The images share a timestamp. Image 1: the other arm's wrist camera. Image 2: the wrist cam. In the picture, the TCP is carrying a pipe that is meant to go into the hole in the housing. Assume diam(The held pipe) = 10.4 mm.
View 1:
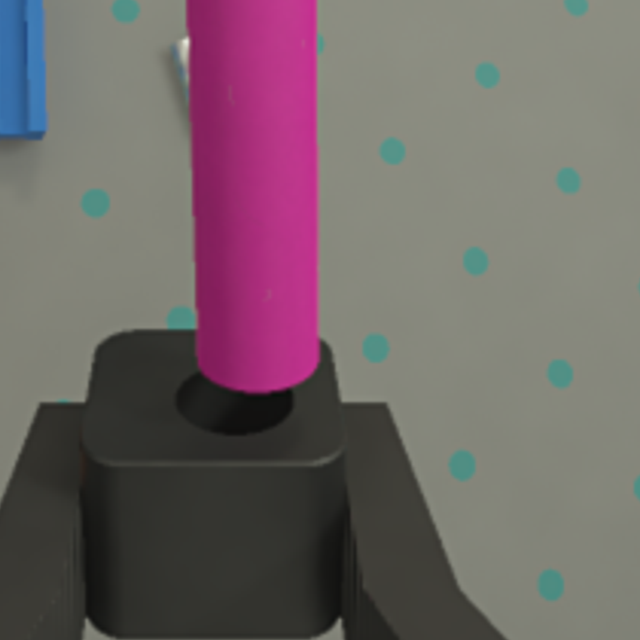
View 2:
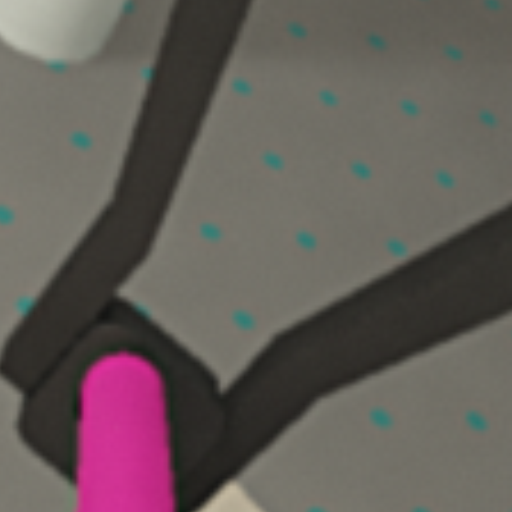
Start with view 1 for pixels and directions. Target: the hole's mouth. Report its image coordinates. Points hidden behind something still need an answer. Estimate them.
(234, 398)
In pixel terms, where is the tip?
(257, 356)
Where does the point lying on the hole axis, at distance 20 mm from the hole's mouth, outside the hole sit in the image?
(235, 196)
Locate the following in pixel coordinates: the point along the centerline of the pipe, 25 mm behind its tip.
(253, 83)
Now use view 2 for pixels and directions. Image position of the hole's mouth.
(116, 409)
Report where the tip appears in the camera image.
(122, 393)
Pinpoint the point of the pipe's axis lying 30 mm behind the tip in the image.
(124, 470)
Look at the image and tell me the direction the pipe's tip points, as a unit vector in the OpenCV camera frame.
[-0.01, -0.20, 0.98]
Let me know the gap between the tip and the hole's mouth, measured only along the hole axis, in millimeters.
7 mm
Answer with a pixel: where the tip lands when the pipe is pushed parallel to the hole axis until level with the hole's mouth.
(123, 380)
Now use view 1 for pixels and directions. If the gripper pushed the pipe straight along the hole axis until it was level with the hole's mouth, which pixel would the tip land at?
(257, 422)
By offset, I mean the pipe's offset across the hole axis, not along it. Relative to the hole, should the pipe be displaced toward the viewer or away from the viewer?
Away from the viewer
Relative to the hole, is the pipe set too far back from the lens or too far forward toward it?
Too far forward toward the lens, 4 mm.
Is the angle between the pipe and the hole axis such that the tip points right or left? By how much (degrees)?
right, 1°
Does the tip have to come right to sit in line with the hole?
no
